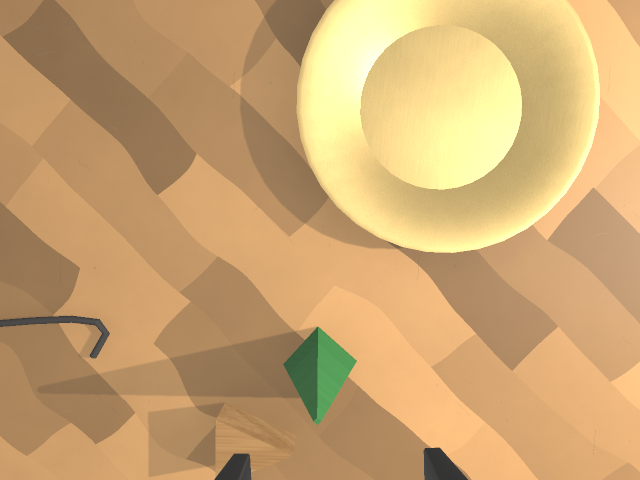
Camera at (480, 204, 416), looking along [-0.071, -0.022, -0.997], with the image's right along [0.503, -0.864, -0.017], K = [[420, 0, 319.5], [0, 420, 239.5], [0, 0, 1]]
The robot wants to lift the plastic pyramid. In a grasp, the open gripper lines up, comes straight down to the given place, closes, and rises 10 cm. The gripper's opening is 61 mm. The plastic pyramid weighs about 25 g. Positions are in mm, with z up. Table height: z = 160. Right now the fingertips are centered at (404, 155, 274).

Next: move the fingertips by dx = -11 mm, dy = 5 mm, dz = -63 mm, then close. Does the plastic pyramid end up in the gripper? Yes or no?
Yes
